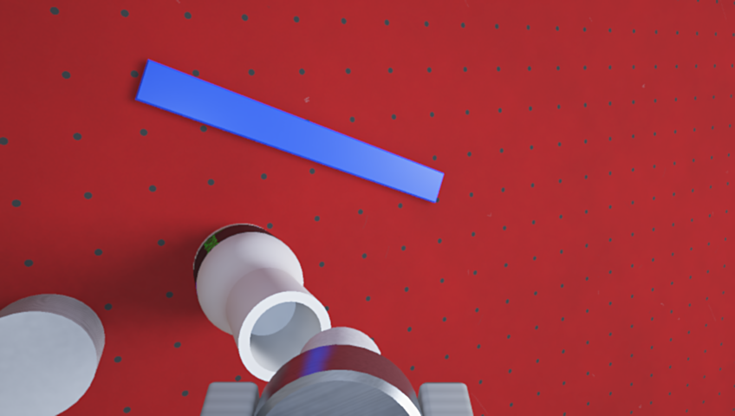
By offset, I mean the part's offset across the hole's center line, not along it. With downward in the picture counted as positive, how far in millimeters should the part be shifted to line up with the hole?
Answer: +5.2 mm
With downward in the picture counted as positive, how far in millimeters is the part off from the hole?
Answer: -5.2 mm
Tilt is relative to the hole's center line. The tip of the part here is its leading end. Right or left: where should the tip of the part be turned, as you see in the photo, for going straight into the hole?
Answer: left
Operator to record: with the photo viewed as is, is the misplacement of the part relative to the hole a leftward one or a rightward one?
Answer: Rightward
